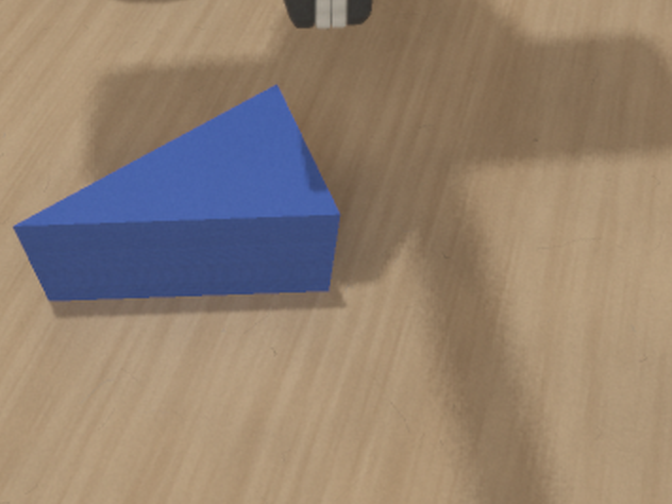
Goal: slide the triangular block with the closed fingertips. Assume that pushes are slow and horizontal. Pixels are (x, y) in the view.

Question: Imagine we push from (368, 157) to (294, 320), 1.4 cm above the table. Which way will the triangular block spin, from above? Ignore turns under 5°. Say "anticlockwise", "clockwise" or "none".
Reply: clockwise
